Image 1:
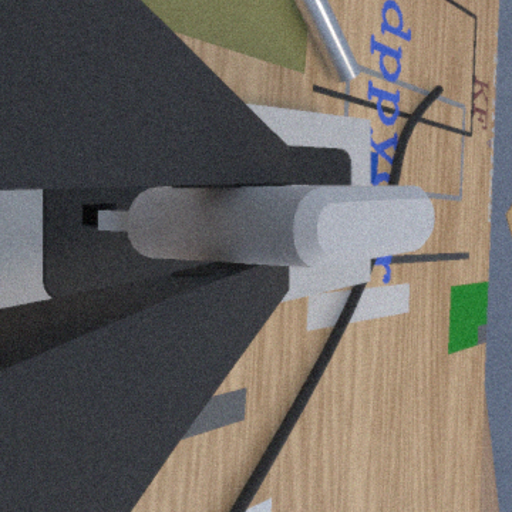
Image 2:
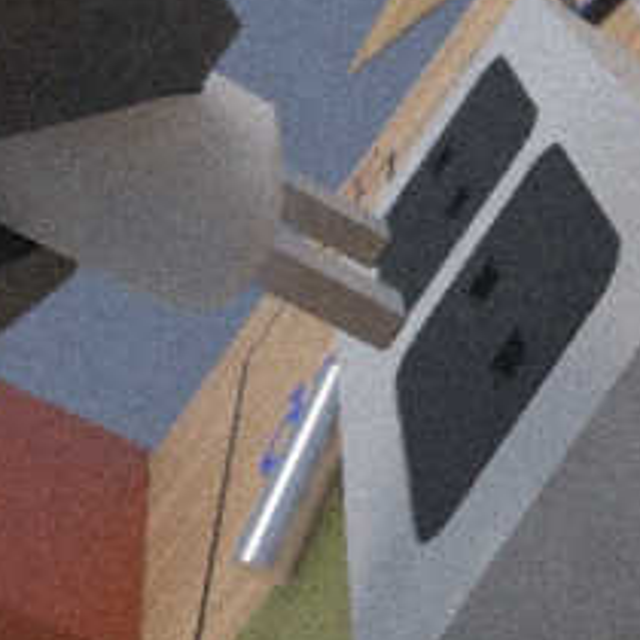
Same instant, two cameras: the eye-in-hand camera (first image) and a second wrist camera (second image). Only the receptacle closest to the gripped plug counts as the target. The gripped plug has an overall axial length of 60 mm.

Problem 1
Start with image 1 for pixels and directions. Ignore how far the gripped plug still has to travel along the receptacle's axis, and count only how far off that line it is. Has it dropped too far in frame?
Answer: Yes
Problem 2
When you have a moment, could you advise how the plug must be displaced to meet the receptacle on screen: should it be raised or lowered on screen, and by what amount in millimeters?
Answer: Raised, 0.7 mm
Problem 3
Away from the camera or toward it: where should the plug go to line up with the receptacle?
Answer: Away from it
